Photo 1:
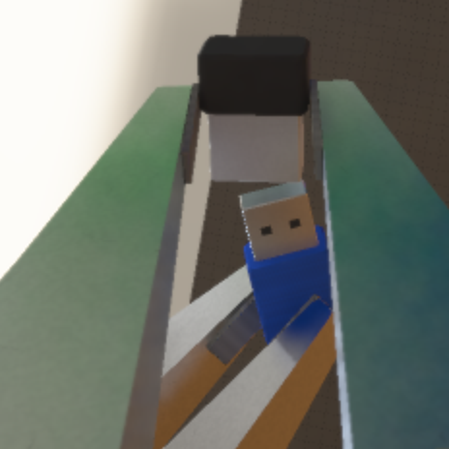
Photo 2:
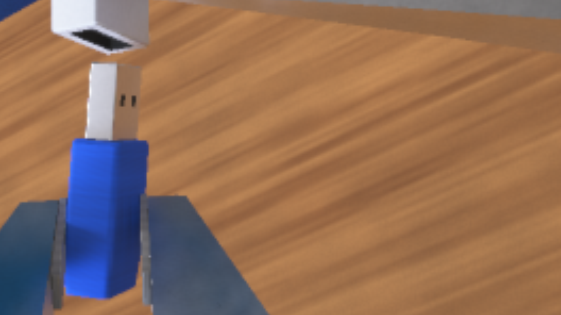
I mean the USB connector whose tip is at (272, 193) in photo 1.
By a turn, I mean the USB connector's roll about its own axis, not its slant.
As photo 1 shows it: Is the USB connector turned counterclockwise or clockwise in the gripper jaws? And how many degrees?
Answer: 19° clockwise
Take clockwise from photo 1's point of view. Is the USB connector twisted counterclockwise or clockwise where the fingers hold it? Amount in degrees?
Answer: 19° clockwise
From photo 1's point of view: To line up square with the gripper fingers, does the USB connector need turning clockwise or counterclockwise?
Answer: counterclockwise
